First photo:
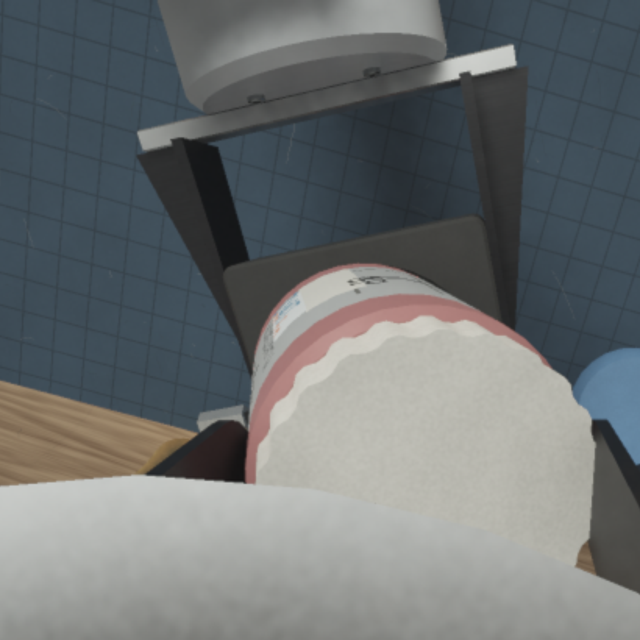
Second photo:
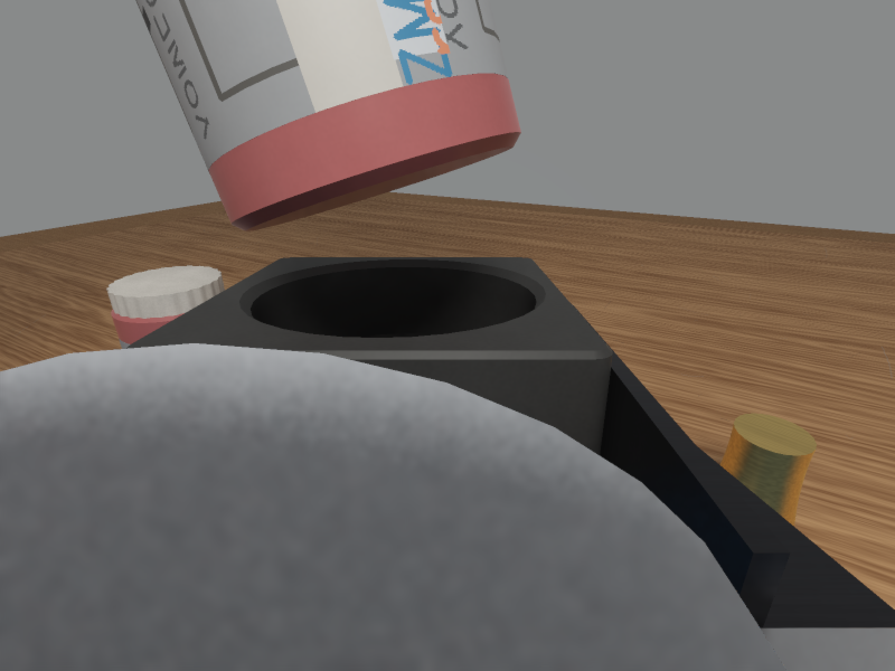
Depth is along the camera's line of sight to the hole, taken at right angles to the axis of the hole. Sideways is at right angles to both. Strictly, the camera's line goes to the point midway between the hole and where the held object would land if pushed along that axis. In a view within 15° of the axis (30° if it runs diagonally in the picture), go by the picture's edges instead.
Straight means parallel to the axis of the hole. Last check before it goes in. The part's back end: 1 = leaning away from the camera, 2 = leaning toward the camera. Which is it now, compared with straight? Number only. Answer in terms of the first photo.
2
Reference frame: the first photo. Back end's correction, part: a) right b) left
b
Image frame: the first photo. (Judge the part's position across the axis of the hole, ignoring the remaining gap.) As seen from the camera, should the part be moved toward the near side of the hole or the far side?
far
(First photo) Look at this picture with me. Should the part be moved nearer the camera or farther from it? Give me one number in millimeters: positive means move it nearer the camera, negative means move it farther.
-6.7 mm
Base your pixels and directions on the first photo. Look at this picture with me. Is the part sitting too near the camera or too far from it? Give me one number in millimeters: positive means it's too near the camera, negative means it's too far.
+6.7 mm
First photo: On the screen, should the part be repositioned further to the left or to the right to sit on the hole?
It should be repositioned further to the right.
